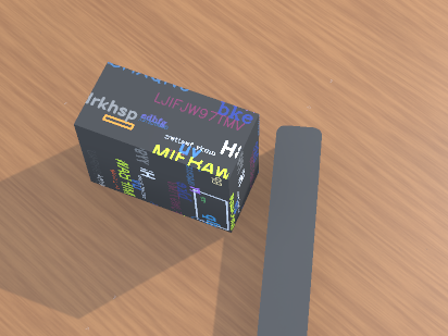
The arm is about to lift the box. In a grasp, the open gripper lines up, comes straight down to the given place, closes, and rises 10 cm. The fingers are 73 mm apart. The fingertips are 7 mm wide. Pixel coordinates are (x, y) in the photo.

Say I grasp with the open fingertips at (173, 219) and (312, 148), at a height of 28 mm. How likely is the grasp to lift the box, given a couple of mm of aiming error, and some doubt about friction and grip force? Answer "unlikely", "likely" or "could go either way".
unlikely
